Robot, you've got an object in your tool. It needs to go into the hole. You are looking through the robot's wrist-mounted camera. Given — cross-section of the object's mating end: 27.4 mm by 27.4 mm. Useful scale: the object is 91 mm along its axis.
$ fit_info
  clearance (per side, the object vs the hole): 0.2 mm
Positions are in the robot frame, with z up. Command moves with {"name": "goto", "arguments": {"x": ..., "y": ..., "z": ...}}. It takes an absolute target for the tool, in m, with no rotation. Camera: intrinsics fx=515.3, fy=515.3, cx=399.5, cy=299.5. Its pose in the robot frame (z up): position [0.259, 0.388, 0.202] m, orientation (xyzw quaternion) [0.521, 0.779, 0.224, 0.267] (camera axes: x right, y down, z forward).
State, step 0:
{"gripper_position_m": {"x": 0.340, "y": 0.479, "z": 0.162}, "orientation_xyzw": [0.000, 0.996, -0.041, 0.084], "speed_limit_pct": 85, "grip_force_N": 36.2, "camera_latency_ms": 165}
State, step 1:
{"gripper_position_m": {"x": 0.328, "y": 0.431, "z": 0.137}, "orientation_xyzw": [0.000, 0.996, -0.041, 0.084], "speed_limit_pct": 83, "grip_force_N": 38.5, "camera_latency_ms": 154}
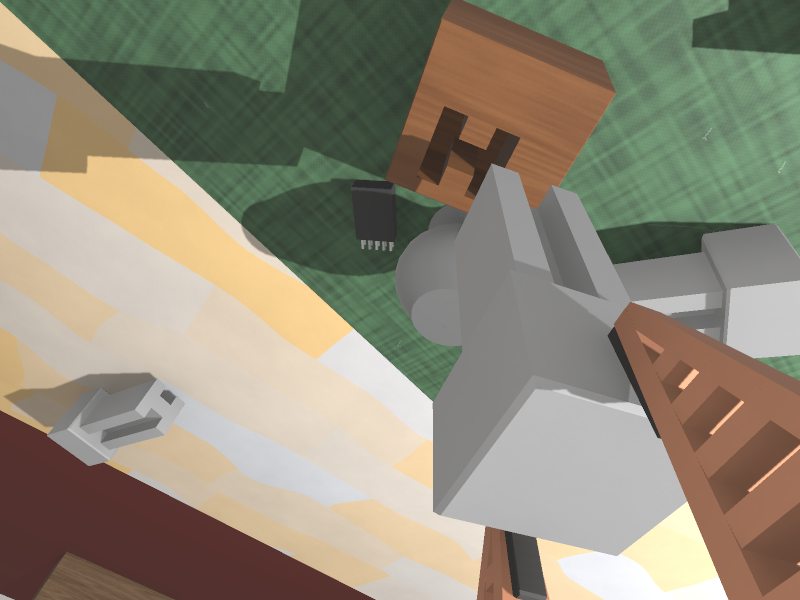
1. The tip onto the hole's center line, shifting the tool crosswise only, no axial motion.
{"name": "goto", "arguments": {"x": 0.330, "y": 0.413, "z": 0.137}}
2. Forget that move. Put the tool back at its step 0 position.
{"name": "goto", "arguments": {"x": 0.340, "y": 0.479, "z": 0.162}}
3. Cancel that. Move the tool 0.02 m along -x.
{"name": "goto", "arguments": {"x": 0.308, "y": 0.431, "z": 0.137}}
